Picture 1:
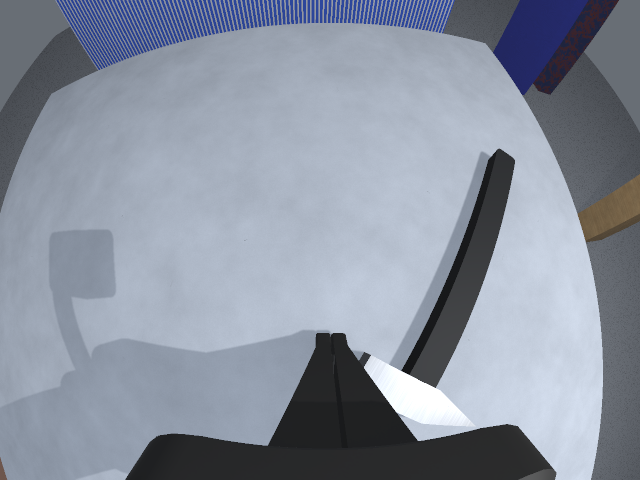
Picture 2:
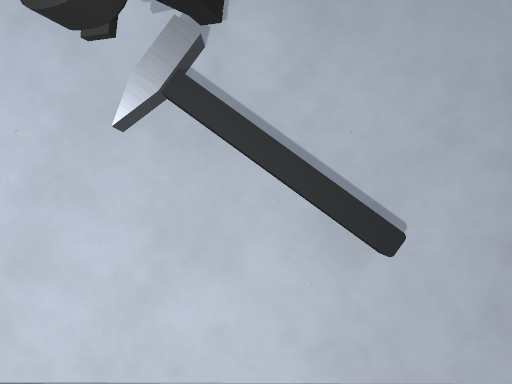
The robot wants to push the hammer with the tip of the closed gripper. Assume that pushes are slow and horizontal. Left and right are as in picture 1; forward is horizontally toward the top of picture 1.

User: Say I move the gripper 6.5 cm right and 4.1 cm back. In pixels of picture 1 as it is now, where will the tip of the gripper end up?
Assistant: (424, 399)

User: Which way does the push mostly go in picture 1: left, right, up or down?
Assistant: right

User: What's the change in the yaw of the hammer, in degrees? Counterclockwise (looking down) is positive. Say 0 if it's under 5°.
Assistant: 40
